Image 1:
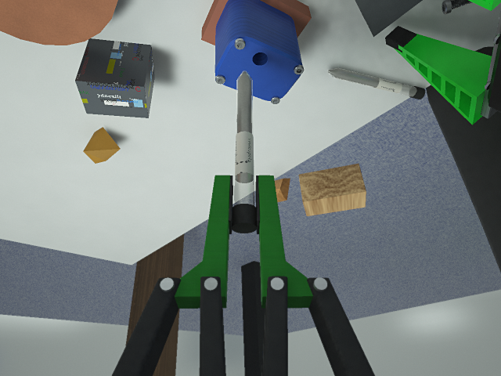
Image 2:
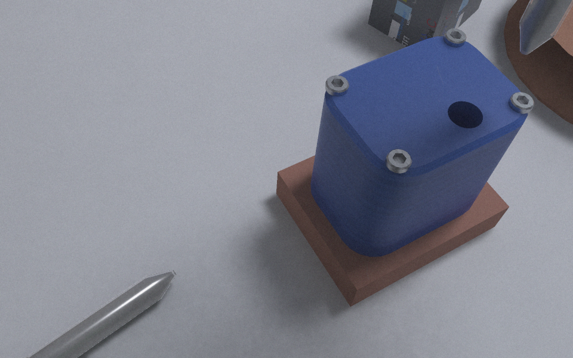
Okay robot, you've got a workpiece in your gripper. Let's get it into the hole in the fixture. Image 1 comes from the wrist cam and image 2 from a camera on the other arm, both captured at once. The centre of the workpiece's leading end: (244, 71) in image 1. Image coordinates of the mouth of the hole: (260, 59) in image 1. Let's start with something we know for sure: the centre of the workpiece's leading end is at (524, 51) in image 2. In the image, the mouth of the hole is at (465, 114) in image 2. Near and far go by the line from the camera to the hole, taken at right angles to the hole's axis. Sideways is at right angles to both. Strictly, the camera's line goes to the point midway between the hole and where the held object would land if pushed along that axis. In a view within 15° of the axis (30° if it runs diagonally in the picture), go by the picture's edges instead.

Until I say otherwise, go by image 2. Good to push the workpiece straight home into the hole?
No. Tilt the workpiece's rear end 2 degrees closer to the camera, pivoting on its tip. Shift the workpiece 6.2 mm left and 10.2 mm closer to the camera. Then slide it straight in.
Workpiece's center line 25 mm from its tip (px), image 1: (244, 102)
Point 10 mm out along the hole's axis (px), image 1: (261, 69)
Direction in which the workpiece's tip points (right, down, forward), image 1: [-0.01, -0.85, 0.53]
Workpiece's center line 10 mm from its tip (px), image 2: (541, 20)
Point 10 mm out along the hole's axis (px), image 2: (477, 89)
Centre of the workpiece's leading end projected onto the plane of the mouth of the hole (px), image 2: (498, 100)
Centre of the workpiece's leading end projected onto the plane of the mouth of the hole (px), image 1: (243, 51)
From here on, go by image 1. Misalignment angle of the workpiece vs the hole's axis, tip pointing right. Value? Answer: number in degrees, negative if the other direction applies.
2
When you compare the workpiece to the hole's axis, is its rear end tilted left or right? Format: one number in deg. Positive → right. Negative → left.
-2
